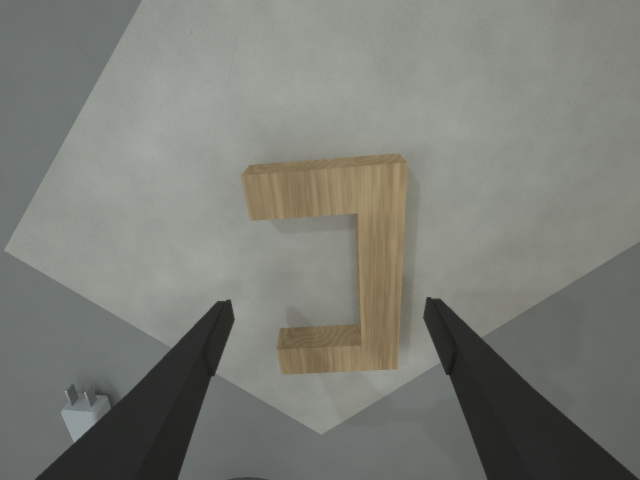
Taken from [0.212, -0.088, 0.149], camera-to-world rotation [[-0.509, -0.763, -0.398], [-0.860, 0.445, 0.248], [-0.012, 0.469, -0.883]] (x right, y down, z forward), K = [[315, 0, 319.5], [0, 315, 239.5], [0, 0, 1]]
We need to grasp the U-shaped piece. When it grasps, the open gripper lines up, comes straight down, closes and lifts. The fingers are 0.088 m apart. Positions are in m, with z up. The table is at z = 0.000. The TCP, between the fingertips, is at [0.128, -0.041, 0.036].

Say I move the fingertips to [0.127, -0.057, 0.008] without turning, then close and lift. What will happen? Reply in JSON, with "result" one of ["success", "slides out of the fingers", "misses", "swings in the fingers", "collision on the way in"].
{"result": "success"}

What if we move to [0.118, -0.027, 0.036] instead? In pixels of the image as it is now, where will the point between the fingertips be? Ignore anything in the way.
[313, 333]

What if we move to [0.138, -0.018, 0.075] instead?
[259, 389]
